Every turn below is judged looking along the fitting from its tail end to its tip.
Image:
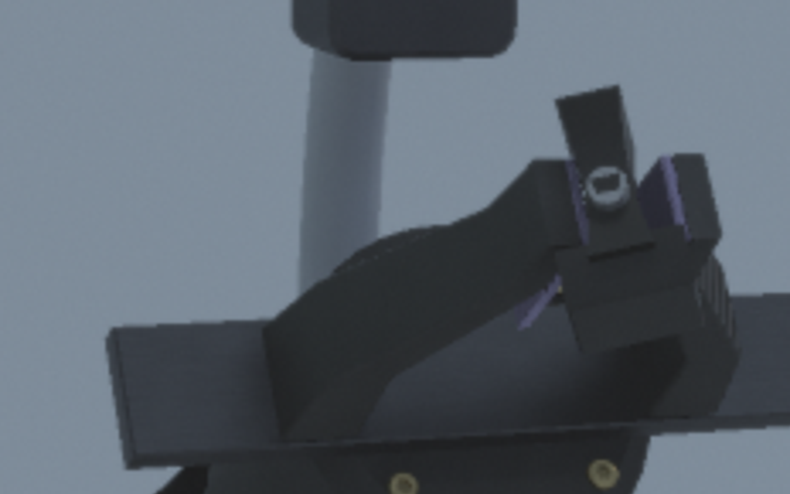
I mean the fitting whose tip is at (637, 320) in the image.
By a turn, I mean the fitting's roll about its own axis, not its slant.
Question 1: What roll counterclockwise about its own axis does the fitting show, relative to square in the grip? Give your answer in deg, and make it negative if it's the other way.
-26
